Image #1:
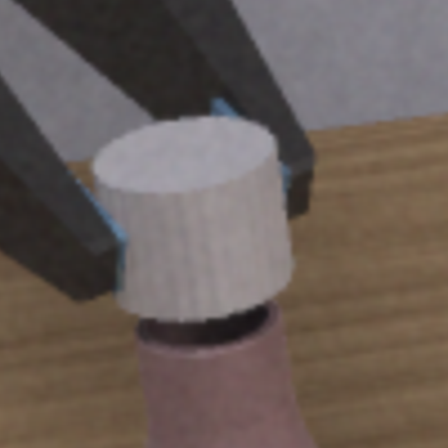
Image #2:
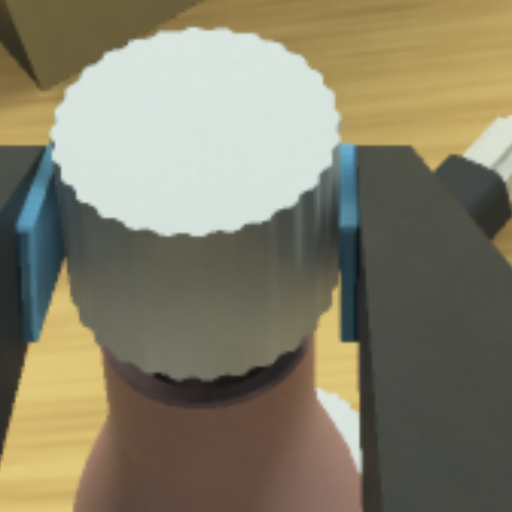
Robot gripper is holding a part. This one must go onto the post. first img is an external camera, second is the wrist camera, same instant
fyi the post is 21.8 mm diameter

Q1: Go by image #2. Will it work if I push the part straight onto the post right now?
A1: Yes. It's lined up and straight, so slide it straight on.
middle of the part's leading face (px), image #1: [202, 280]
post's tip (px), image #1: [207, 320]
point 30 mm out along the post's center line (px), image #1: [179, 131]
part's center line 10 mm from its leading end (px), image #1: [193, 217]
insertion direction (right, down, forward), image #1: [0.14, 0.89, 0.43]
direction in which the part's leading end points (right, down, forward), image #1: [0.14, 0.89, 0.43]
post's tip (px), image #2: [207, 314]
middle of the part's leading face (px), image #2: [205, 267]
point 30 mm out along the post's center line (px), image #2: [193, 101]
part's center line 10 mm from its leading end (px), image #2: [200, 198]
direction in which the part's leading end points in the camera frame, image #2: [0.00, 0.80, 0.60]
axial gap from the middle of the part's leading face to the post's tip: 6.6 mm
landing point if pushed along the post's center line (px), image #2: [207, 311]
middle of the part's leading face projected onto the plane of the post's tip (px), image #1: [209, 321]
